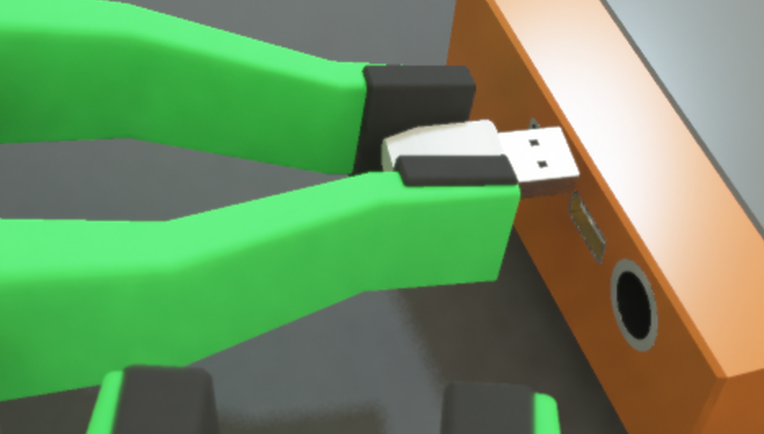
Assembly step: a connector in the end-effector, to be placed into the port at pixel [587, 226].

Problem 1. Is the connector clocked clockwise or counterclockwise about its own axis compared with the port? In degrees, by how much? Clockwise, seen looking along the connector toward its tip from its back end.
1° counterclockwise

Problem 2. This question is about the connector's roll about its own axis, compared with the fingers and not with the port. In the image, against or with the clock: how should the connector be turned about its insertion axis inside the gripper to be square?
against the clock

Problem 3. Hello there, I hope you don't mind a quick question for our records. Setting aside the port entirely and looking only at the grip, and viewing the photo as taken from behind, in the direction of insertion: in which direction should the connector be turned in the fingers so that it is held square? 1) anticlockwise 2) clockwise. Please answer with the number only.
1

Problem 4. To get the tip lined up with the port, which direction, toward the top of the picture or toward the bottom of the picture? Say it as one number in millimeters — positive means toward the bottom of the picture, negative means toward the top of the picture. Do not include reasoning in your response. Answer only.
12.1

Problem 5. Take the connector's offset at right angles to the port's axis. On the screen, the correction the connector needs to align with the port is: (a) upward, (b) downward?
(b) downward

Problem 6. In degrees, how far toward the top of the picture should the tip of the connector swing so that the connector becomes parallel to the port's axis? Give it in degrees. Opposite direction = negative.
6

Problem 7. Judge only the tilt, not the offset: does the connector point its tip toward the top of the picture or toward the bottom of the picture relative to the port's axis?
Down

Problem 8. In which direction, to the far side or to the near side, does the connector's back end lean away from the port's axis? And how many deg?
6° to the far side

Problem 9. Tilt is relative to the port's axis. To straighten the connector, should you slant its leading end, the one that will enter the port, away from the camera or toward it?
away

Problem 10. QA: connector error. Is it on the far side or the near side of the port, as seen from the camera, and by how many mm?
Near side, 4.7 mm

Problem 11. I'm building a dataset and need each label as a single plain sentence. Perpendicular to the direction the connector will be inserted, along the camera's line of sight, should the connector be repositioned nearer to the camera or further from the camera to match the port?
It should be repositioned further from the camera.
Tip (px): [568, 159]
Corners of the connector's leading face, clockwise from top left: [560, 126], [580, 174], [575, 193], [556, 145]
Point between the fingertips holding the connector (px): [478, 171]
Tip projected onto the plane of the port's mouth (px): [585, 156]
